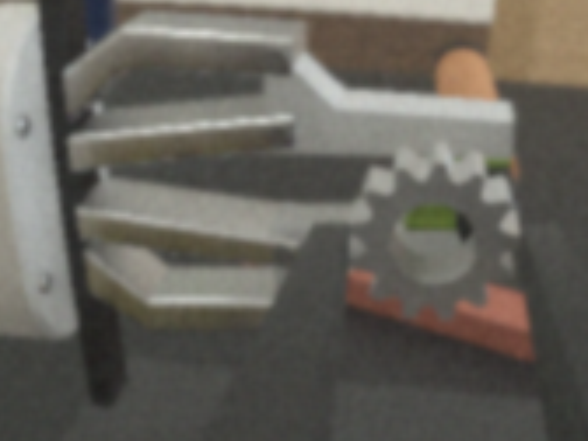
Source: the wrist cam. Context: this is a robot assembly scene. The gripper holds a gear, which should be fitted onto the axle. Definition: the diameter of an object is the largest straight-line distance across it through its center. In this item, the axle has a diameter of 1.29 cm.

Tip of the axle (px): (491, 227)
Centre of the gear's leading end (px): (434, 218)
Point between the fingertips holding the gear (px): (434, 241)
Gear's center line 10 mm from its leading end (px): (434, 240)
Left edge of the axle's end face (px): (467, 230)
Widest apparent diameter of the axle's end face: 48 px
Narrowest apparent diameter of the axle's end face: 44 px
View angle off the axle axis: 24°
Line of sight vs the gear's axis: 22°
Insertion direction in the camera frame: [0.01, -0.35, 0.94]
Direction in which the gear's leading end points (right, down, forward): [0.04, -0.32, 0.95]
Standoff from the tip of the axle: 1 mm
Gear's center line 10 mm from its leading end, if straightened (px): (435, 242)
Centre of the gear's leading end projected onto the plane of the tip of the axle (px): (434, 217)
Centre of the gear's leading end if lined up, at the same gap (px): (491, 229)
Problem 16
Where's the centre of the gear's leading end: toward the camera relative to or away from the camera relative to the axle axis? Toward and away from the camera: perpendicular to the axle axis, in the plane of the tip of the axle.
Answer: Toward
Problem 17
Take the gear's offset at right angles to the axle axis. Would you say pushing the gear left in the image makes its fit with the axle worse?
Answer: Yes
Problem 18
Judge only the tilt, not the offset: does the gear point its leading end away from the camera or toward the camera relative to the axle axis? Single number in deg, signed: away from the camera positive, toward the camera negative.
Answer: 2
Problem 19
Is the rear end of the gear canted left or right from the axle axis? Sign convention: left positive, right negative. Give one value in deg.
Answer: 1
